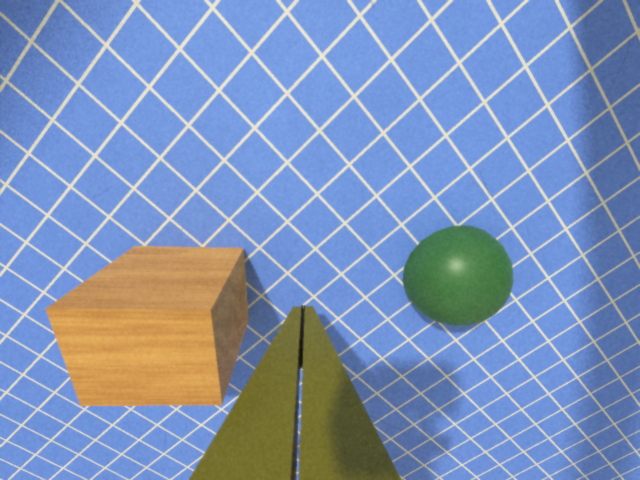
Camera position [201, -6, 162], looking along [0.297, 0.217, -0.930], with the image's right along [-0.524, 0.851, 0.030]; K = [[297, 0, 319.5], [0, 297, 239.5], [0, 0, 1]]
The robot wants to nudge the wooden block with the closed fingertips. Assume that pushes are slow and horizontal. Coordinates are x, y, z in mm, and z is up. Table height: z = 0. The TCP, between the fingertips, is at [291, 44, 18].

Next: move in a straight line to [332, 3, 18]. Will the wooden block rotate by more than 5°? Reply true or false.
true

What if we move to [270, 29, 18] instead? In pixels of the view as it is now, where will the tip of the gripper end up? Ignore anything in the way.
[299, 273]
